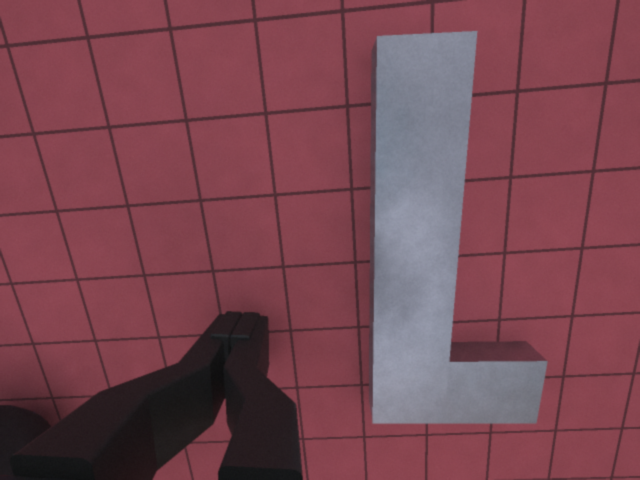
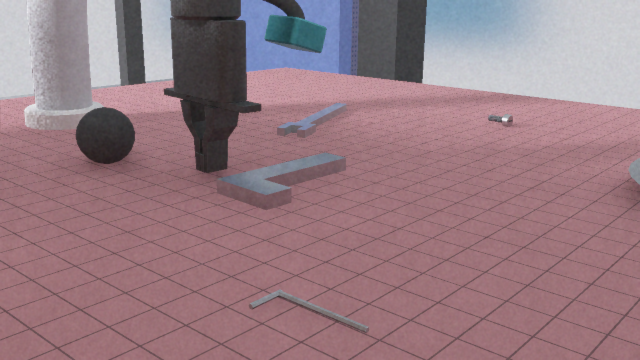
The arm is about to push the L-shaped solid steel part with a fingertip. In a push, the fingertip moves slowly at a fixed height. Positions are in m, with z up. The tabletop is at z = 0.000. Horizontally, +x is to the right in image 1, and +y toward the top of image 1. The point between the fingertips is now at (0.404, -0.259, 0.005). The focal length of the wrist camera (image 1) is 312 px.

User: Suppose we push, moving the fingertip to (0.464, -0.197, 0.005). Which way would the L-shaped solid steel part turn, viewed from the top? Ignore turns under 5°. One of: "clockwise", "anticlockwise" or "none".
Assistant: clockwise

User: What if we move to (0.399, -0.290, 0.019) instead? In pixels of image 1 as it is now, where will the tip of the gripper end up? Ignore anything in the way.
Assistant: (225, 438)
